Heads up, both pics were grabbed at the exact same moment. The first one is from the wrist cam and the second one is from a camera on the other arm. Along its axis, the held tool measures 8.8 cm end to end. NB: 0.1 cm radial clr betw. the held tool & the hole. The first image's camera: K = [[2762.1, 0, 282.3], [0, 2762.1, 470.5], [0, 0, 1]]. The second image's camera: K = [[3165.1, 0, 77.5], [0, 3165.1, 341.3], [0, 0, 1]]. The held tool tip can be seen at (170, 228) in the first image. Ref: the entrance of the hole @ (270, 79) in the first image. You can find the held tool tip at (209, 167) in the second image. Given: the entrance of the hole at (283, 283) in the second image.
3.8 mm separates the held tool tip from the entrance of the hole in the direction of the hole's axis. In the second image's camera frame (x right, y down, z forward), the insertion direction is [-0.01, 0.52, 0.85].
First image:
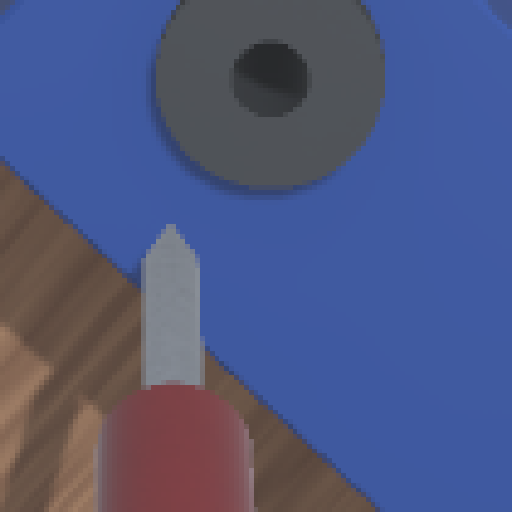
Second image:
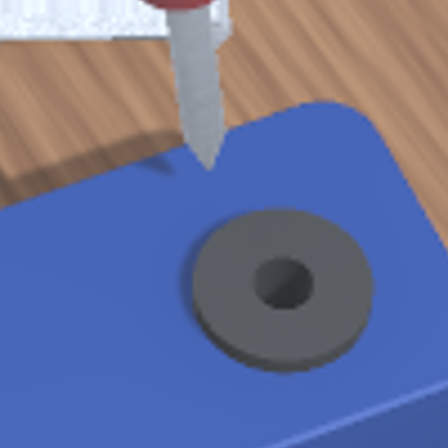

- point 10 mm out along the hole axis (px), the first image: (267, 120)
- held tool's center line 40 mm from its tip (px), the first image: (174, 501)
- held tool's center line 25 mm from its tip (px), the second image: (188, 19)
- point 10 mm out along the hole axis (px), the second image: (289, 227)
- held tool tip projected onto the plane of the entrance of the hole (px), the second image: (207, 188)
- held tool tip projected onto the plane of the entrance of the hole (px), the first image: (172, 211)
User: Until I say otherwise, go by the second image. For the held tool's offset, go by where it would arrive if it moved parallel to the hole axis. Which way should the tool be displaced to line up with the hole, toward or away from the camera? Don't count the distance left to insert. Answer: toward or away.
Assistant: toward
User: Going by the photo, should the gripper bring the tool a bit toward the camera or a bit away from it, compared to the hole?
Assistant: A bit toward the camera, 10.4 mm.
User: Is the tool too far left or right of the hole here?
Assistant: left
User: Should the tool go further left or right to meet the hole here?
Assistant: right
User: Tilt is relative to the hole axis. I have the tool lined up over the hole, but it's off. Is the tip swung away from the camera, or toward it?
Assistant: Away from the camera.
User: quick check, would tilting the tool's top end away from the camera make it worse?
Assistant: no
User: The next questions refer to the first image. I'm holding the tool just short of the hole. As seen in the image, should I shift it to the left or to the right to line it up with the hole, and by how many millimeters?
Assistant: To the right, 6.5 mm
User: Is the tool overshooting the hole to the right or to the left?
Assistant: left
